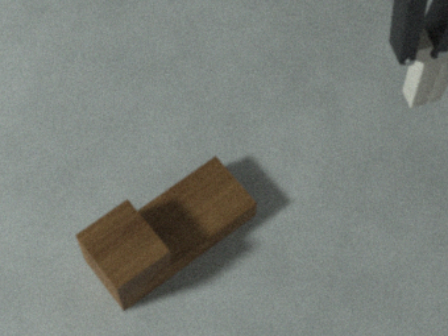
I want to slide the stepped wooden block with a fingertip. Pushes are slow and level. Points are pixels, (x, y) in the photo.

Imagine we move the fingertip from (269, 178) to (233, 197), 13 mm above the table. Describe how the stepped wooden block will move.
It slides along with almost no turn.
